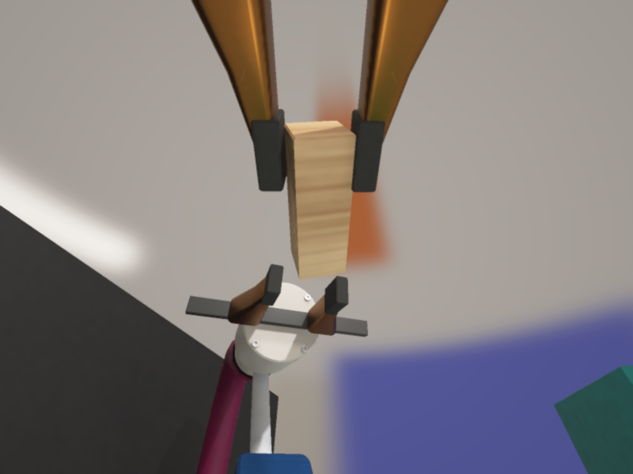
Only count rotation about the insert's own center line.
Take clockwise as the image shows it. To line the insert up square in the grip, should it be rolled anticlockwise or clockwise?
clockwise
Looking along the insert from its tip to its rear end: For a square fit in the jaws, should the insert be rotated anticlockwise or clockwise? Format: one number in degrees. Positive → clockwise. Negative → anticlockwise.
-15
